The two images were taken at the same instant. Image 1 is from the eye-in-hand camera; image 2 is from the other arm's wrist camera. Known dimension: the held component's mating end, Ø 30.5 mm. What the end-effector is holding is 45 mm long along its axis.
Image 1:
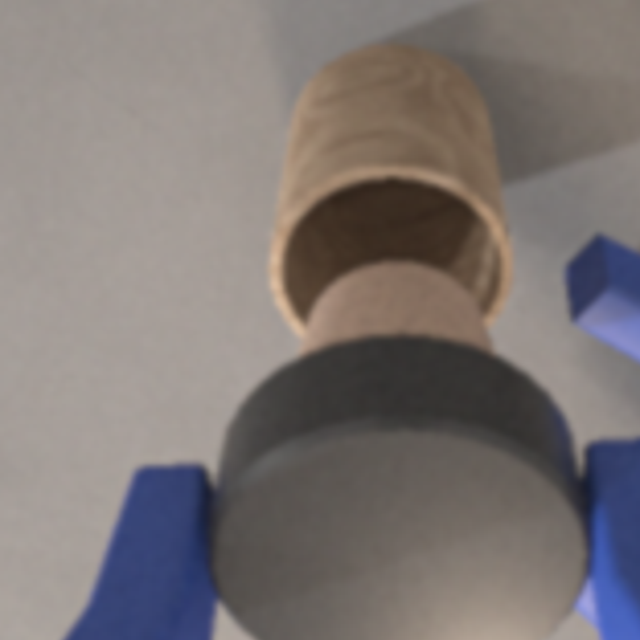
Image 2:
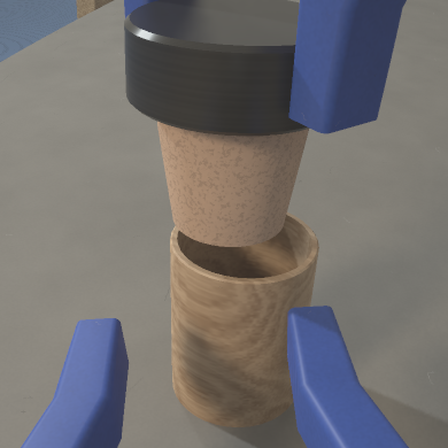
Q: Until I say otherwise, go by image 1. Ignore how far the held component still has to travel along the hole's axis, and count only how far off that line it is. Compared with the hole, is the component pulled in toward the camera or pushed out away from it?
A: Pushed out
